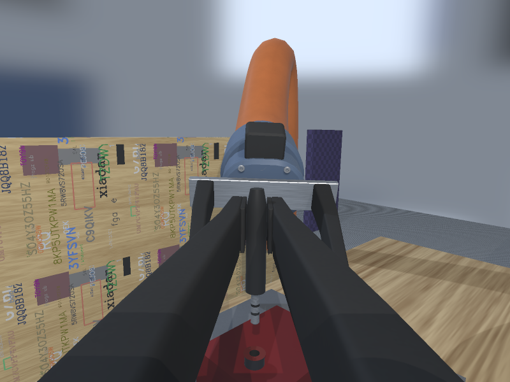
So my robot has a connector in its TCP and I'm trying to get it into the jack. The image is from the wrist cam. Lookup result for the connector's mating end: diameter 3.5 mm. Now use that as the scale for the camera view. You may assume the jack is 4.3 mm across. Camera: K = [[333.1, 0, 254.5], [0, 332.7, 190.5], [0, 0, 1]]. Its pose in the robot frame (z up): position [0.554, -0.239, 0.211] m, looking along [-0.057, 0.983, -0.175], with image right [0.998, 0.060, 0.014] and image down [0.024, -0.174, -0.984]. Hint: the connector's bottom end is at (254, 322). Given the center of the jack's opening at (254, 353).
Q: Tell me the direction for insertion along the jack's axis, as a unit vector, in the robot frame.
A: [0.00, 0.00, -1.00]
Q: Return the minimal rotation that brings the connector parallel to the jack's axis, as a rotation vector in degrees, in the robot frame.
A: [1, 0, 0]
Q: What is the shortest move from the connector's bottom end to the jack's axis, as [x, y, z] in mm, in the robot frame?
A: [0.0, -0.6, 0.0]
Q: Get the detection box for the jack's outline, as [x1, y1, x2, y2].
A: [249, 349, 259, 356]
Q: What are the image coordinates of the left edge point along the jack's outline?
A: (249, 353)
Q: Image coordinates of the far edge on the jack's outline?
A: (254, 349)
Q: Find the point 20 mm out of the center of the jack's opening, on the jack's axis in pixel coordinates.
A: (255, 308)
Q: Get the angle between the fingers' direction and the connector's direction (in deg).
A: 91
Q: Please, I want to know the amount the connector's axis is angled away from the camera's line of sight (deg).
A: 59
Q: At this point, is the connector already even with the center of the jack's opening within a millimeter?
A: No
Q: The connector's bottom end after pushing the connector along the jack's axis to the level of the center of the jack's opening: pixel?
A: (254, 352)
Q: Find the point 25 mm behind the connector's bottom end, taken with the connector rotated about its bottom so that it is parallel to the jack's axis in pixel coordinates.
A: (255, 264)
